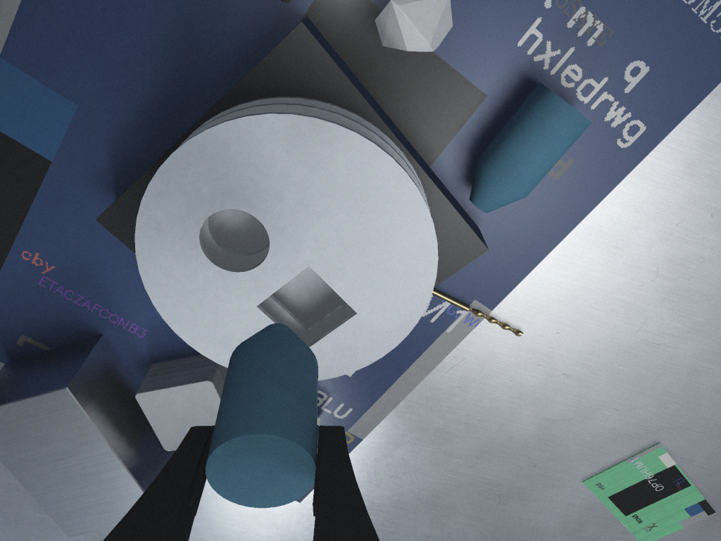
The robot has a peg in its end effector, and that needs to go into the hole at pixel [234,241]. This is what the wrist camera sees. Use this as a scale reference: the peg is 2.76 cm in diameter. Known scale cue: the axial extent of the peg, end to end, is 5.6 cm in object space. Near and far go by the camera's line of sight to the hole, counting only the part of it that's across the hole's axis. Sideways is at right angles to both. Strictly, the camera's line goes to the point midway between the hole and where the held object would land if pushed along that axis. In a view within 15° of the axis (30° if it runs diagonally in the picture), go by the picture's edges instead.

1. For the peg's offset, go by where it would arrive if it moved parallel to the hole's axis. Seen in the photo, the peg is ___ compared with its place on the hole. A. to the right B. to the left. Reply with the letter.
A

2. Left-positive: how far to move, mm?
25 mm

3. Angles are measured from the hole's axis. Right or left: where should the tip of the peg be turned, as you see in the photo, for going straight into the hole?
right

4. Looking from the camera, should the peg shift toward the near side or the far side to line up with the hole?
Near side

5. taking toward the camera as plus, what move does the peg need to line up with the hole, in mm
+5 mm
